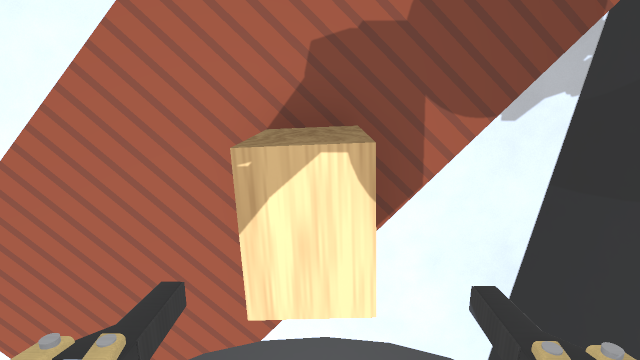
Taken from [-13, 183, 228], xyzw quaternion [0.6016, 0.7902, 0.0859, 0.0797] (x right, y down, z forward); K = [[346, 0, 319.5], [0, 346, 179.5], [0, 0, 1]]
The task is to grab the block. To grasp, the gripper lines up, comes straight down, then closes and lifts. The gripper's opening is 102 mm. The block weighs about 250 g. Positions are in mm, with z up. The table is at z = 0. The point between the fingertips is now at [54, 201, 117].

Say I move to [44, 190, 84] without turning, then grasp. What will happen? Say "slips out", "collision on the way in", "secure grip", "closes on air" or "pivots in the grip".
secure grip

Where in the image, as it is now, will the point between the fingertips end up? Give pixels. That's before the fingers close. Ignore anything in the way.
[308, 230]

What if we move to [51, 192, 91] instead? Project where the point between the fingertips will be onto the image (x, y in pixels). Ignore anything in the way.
[308, 251]

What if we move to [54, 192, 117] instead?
[302, 289]
